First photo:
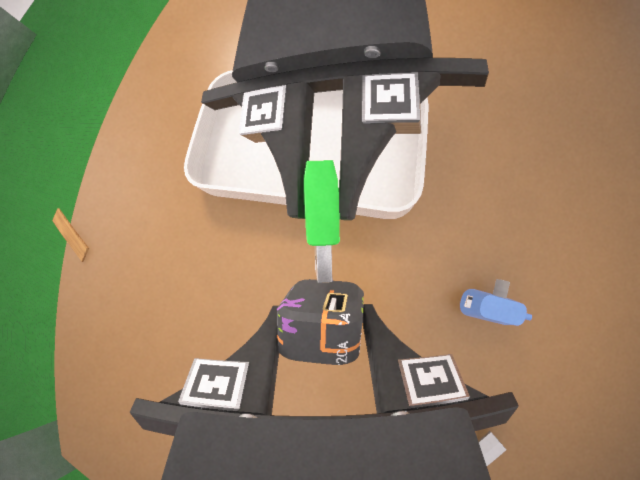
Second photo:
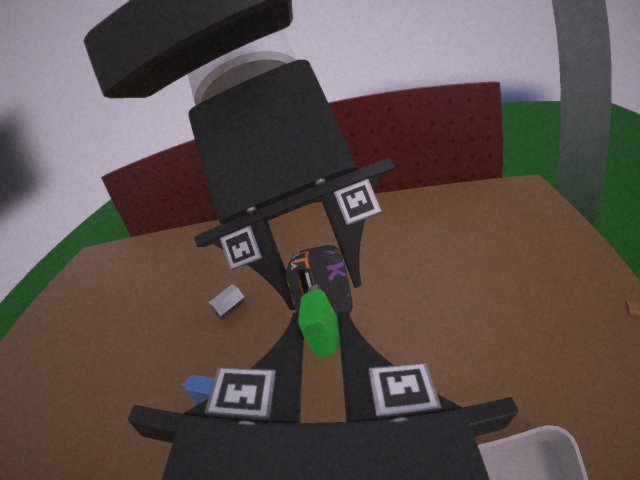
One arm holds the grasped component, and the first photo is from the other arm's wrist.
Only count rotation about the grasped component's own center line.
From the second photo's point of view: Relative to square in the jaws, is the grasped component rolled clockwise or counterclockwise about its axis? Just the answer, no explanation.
counterclockwise

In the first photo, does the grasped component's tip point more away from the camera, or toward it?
away
